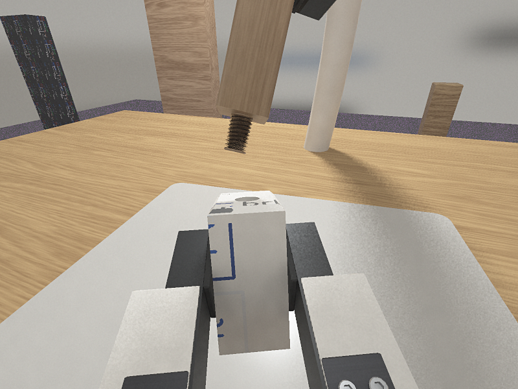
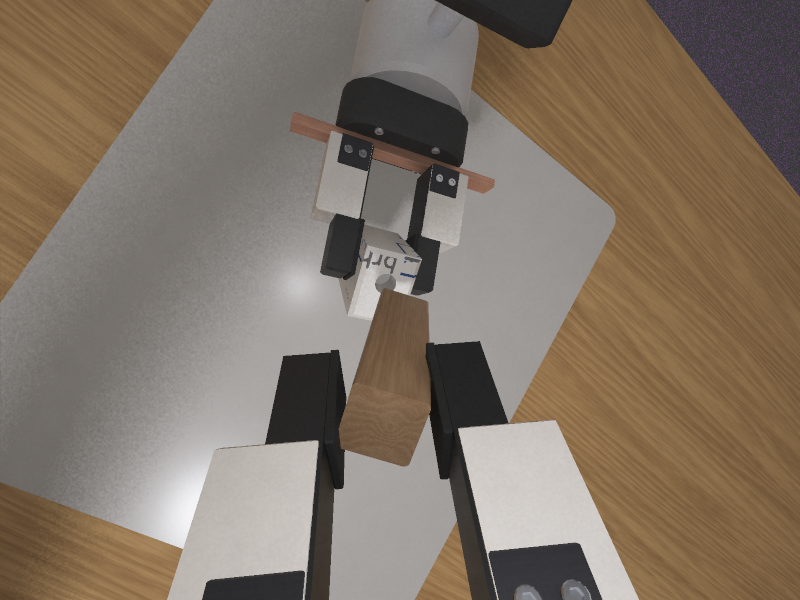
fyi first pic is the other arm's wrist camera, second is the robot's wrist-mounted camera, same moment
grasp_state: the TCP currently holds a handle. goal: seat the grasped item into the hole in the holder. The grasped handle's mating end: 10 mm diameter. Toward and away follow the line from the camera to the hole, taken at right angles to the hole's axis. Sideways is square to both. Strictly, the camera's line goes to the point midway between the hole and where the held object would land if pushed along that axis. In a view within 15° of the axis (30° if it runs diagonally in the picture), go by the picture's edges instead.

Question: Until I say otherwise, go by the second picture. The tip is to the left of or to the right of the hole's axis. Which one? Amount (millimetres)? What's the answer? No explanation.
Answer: Right, 1.6 mm
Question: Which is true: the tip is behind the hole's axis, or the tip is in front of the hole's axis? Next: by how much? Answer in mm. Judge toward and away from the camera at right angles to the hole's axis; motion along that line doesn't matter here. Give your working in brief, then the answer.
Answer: The second picture: tip at (400, 304), hole at (385, 283)
The first picture: tip at (234, 151), hole at (247, 198)
Let g be the gap along the axis, d the offset away from the second picture's camera, and s the offset to the right in the second picture
s ≈ 1.6 mm
In the second picture it looks 11.7 mm out along the axis: 0.38 g + 0.92 d - 0.01 s = 11.7
In the first picture it looks 20.5 mm out along the axis: 0.98 g + 0.13 d - 0.13 s = 20.5
Solving: g = 20.6 mm, d = 4.2 mm
=> Behind, 4.2 mm
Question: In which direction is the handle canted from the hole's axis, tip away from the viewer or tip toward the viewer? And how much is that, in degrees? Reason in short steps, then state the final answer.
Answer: Tip at (400, 304)
50 mm back along its center line: (393, 352)
If it were straight, that would be at (430, 357)
The difference has a component of 19.8 px toward the viewer
At about 2.38 px/mm, that's 19.8 / 2.38 = 8.3 mm
Its tail end leans asin(8.3 / 50) = 10° that way, so its tip points away from the viewer
=> Away, 10°
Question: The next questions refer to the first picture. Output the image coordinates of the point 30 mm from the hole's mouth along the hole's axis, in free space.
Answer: (242, 128)
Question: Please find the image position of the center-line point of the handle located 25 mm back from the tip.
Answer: (247, 92)
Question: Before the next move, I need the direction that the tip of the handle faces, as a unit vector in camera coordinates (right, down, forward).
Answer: [-0.22, 0.97, 0.12]
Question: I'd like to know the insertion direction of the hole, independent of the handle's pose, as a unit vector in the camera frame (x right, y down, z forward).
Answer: [0.05, 0.98, 0.17]
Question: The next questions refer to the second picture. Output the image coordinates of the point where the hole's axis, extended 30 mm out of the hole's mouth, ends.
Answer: (398, 306)
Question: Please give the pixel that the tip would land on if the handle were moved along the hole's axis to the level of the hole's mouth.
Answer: (392, 288)
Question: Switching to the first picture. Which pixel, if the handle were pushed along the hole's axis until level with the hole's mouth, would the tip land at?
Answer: (237, 198)
